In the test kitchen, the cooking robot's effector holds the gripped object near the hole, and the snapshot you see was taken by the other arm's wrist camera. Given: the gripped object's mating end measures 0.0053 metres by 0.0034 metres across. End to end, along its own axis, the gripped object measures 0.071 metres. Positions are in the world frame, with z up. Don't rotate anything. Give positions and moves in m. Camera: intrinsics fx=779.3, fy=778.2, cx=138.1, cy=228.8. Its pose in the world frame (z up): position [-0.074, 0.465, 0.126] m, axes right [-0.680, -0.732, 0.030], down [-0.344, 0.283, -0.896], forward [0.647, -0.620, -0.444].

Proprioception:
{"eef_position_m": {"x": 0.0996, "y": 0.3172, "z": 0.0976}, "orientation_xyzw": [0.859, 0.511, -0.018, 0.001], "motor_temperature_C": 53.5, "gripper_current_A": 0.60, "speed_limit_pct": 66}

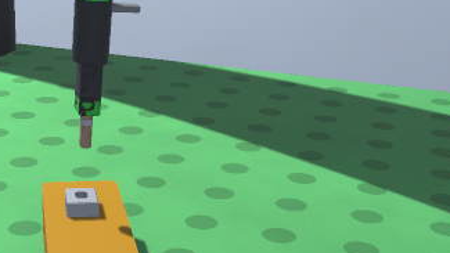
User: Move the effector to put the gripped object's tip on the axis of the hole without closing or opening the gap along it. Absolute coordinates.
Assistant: {"x": 0.1021, "y": 0.3166, "z": 0.0976}
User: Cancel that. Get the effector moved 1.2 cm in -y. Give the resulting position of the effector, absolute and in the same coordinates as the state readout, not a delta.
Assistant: {"x": 0.0996, "y": 0.3052, "z": 0.0976}
